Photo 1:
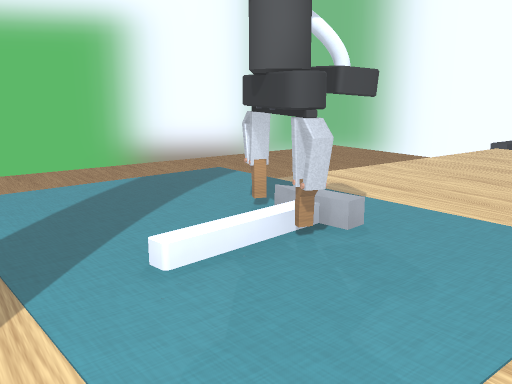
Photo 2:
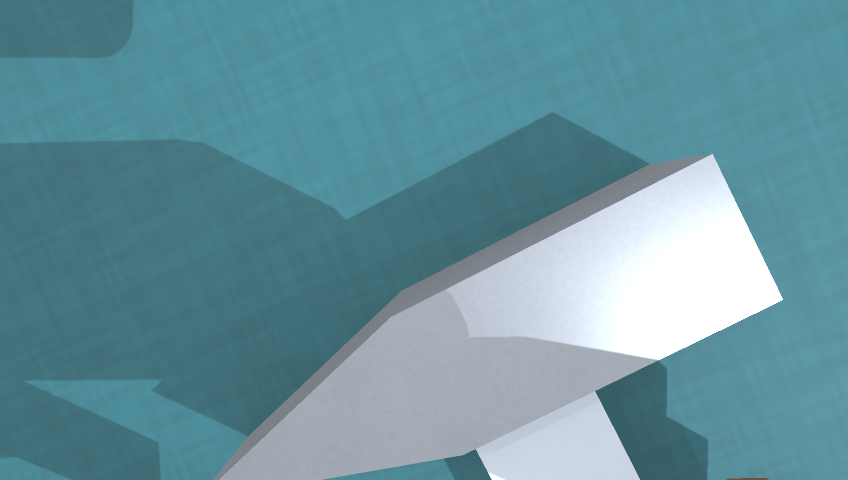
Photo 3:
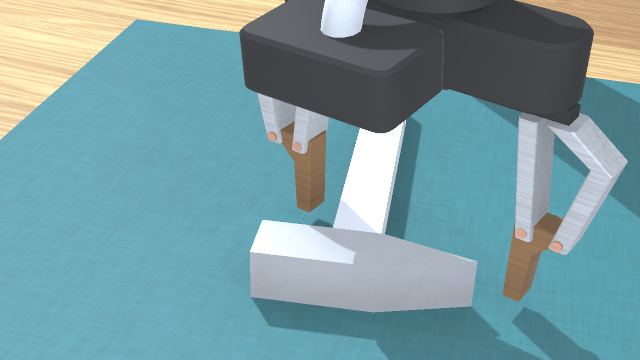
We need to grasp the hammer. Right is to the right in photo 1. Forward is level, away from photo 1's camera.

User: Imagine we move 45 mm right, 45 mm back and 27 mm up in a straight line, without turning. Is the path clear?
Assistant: No
